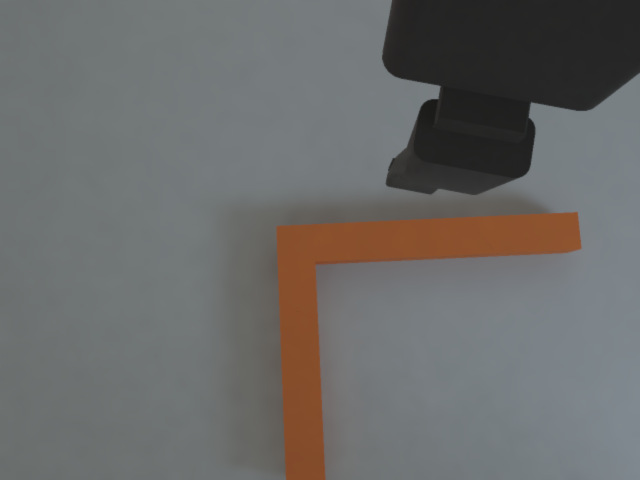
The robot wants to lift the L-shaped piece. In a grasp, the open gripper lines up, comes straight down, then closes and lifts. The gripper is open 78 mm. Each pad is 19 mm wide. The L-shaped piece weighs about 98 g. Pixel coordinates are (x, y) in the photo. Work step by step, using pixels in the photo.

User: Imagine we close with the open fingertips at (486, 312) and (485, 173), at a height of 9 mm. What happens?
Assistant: Way in: clear.
The fingers overlap it by 10 mm from their tips.
Width at the pads: 20 mm
Once gripped, the pads press on it head-on.
Weight: about 98 g
Center of mass: (375, 292), 69 mm horizontally from the middle of where it's gripped
The pads can hold that.
Answer: It's held firmly, and lifts cleanly.
